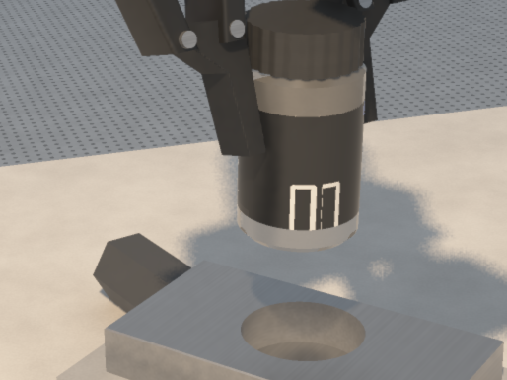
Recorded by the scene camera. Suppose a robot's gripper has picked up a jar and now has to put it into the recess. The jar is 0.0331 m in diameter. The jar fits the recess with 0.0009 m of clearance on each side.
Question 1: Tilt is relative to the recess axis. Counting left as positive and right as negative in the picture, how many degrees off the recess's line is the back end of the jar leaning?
-2°
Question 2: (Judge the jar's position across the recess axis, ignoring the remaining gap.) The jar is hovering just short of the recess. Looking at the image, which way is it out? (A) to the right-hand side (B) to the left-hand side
B
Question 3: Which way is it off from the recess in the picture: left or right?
Left
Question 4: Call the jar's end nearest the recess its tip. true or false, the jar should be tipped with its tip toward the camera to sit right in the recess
true
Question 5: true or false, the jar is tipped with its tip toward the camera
false
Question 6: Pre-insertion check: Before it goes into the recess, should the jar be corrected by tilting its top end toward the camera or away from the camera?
Its top end should be tilted 2° away from the camera.
